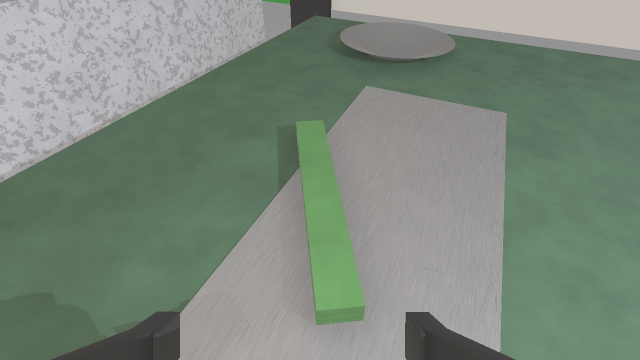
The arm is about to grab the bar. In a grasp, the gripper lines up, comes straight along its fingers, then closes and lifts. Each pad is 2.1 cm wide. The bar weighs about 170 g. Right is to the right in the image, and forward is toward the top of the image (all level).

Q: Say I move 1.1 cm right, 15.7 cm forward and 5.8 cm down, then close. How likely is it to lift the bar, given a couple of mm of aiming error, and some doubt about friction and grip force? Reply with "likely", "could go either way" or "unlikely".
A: could go either way
